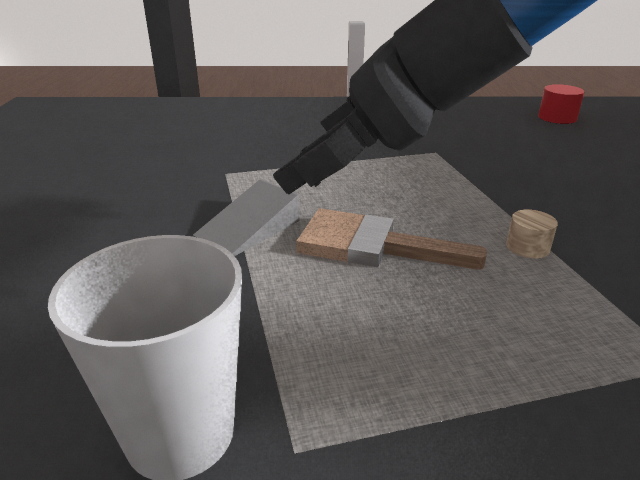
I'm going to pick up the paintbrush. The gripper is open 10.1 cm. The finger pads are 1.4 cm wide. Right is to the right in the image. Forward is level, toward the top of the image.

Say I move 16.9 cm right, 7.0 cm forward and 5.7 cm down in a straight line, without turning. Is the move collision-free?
Yes.
